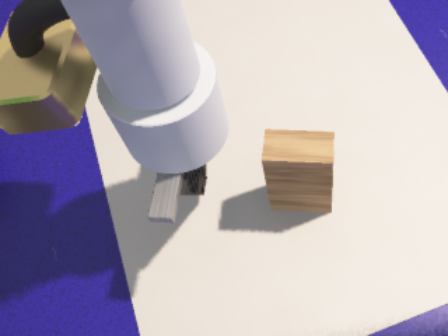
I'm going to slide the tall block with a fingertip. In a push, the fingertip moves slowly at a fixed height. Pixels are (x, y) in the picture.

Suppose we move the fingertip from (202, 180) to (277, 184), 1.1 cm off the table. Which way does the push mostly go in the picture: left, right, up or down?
right

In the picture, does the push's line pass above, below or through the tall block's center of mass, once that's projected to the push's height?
Through it

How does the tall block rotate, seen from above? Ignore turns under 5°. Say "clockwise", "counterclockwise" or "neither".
neither
